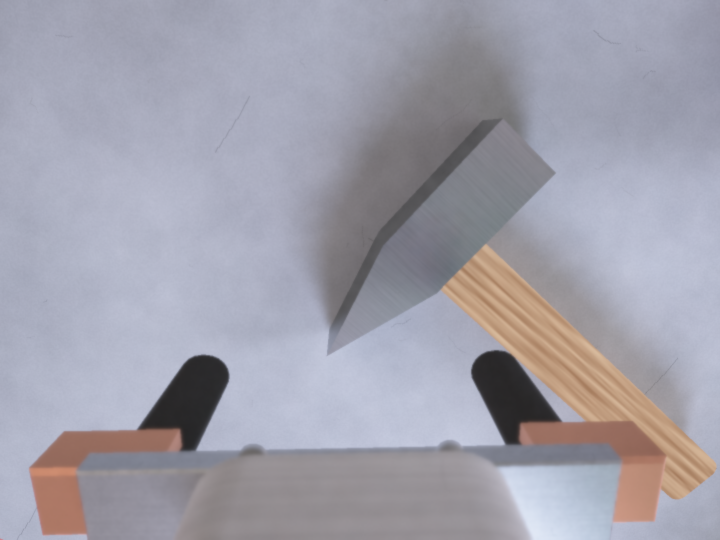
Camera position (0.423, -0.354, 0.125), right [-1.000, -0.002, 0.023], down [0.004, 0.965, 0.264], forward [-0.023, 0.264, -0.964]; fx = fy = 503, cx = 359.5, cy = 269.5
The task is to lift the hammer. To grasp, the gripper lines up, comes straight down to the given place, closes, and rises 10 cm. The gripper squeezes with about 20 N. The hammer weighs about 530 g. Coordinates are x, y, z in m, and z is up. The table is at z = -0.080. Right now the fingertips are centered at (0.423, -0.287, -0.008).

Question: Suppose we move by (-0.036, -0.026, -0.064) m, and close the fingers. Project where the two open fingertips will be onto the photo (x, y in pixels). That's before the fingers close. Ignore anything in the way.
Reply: (352, 241) and (526, 239)

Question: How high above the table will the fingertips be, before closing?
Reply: 0.009 m

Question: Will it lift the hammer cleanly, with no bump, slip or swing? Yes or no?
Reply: Yes
